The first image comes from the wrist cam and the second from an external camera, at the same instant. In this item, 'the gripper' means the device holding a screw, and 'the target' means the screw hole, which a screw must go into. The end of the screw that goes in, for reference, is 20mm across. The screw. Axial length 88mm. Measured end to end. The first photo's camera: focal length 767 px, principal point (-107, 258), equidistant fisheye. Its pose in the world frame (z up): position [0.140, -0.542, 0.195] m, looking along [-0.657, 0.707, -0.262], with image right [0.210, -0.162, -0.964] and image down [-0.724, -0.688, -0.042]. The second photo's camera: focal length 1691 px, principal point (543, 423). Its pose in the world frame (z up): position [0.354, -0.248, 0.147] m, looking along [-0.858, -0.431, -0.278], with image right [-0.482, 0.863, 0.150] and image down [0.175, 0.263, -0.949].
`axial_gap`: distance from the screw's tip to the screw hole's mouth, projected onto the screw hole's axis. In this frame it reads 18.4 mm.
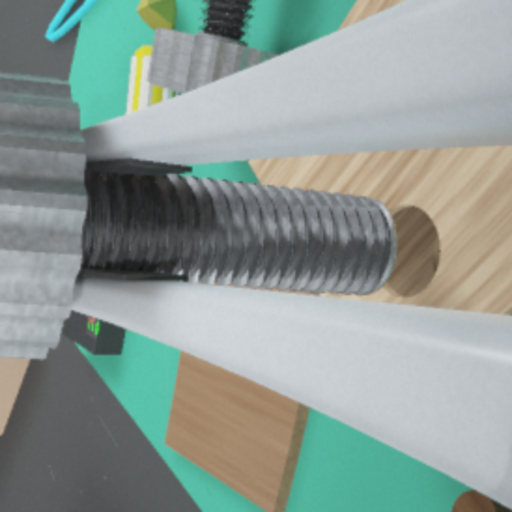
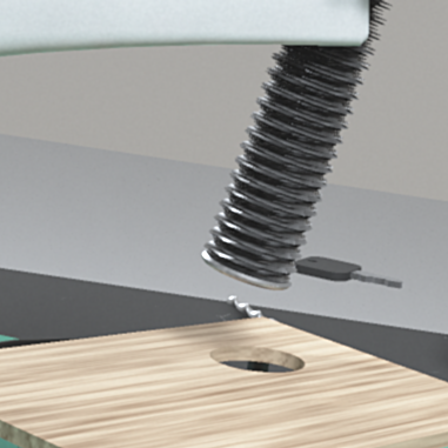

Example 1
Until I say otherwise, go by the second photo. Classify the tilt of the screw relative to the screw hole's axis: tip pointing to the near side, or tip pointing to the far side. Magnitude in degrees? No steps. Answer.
0 degrees
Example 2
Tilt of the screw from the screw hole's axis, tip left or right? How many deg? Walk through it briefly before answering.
Tip at (245, 273)
30 mm back along its center line: (293, 138)
If it were straight, that would be at (259, 130)
The difference has a component of 34.0 px right
At about 4.95 px/mm, that's 34.0 / 4.95 = 6.9 mm
Its rear end leans asin(6.9 / 30) = 13° that way, so its tip points left
=> Left, 13 degrees
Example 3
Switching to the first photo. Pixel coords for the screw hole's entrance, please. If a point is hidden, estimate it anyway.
(404, 251)
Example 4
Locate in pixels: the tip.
(369, 246)
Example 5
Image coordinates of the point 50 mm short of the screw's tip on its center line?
(145, 226)
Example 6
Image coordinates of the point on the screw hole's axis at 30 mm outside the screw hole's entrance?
(316, 243)
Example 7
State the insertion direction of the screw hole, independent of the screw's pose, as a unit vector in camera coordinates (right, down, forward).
[0.96, 0.04, 0.26]
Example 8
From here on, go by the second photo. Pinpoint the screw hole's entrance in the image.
(257, 359)
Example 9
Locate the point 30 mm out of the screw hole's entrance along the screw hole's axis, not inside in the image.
(272, 220)
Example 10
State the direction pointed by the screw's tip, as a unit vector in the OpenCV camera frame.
[-0.37, 0.90, 0.23]
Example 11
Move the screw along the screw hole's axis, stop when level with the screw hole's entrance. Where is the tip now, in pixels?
(236, 357)
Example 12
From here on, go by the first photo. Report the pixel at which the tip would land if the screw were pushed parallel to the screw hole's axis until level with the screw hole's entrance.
(420, 251)
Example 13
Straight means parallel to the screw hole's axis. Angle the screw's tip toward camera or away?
away
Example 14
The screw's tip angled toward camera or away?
toward
